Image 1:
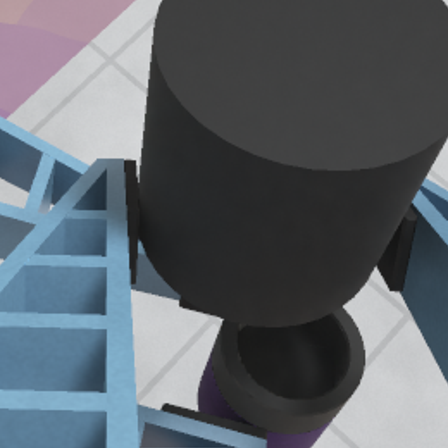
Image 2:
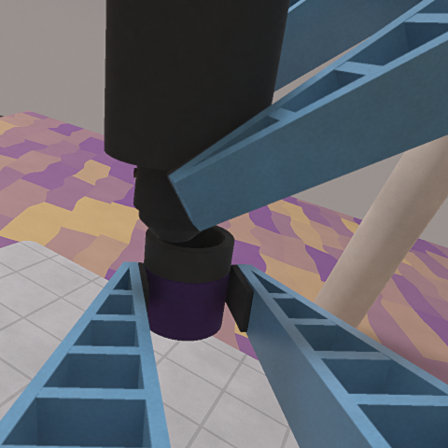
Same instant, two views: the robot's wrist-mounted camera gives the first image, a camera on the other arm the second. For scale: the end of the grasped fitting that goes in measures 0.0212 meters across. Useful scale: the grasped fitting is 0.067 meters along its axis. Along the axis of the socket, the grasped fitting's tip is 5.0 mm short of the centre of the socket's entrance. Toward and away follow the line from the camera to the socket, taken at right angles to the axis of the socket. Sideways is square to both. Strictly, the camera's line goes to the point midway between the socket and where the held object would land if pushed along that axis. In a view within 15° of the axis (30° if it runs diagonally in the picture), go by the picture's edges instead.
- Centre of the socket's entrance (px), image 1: [292, 345]
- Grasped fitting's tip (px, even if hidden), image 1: [236, 285]
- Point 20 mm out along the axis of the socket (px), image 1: [319, 297]
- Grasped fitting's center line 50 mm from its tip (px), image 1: [286, 124]
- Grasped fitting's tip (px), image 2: [173, 234]
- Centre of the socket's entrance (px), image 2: [189, 234]
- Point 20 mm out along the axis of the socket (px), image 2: [196, 173]
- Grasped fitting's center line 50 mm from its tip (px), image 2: [191, 46]
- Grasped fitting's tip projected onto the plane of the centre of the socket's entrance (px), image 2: [172, 250]
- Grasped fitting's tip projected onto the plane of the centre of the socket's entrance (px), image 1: [231, 297]

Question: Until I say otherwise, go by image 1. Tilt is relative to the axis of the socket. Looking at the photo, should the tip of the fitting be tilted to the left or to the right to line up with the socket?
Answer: To the left.

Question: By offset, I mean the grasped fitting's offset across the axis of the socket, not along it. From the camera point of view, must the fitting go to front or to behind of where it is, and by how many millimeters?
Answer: To front, 4 mm

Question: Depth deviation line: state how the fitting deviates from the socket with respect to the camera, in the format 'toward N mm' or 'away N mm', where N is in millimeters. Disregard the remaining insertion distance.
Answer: away 4 mm

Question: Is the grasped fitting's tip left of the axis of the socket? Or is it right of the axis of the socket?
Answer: Left

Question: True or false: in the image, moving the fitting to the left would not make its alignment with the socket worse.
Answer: False

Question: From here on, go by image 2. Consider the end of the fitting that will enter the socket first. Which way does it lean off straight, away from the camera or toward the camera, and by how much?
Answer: Away from the camera, 2°

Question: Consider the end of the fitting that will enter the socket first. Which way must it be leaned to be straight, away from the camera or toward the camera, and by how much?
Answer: Toward the camera, 2°
